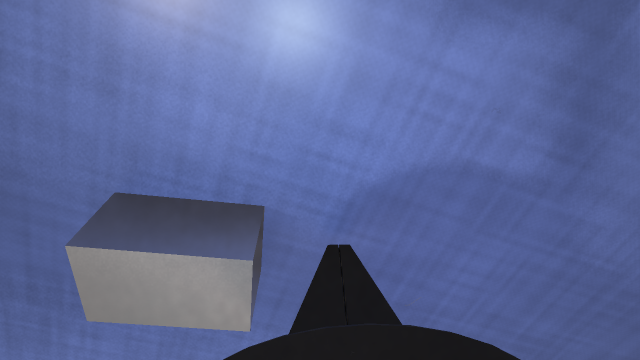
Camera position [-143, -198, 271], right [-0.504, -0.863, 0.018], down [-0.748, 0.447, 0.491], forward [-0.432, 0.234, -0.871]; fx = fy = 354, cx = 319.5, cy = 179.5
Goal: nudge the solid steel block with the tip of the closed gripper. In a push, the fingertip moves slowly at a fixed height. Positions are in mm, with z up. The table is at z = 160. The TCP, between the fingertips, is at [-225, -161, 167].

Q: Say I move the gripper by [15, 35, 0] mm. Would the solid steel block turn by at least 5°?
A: Yes.

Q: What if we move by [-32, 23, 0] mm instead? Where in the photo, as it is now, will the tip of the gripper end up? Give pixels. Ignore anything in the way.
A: [326, 320]
